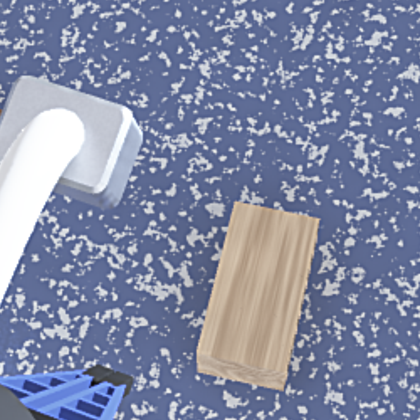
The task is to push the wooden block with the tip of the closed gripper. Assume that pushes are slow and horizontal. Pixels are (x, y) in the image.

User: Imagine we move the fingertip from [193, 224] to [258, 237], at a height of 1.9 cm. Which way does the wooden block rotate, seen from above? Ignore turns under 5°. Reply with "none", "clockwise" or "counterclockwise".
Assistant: clockwise
